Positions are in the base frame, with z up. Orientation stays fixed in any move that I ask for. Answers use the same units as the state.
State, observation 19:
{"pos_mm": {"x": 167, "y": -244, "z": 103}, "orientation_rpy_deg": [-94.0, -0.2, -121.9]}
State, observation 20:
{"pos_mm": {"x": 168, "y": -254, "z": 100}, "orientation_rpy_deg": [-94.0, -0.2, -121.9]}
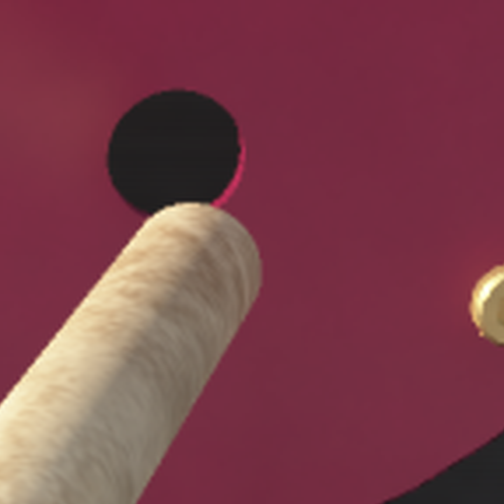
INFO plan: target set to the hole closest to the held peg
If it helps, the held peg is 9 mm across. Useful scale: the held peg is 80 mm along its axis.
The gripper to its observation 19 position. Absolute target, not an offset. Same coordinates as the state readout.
{"x": 167, "y": -244, "z": 103}

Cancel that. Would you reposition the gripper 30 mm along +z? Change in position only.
{"x": 0, "y": 0, "z": 30}
